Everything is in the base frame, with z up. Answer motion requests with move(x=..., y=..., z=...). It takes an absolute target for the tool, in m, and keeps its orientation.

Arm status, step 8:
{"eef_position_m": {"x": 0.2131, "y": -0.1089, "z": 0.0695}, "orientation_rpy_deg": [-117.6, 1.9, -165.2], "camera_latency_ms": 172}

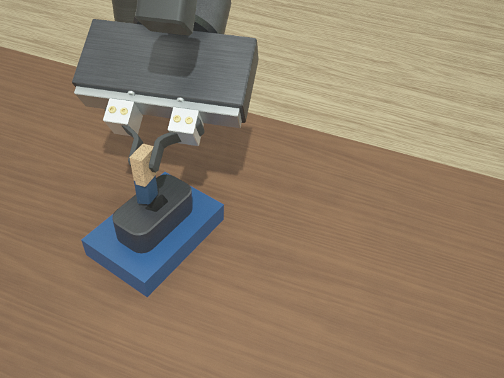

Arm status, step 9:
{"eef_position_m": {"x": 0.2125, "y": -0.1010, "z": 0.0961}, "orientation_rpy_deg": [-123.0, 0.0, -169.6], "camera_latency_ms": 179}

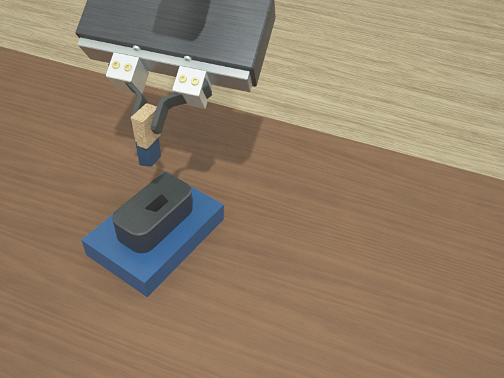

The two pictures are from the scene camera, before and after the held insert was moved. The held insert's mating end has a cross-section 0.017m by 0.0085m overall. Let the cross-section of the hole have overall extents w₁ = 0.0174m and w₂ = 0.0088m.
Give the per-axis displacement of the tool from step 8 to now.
{"x": -0.0006, "y": 0.0079, "z": 0.0266}

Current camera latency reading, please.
179 ms

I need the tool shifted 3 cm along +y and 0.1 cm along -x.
move(x=0.2115, y=-0.0710, z=0.0961)
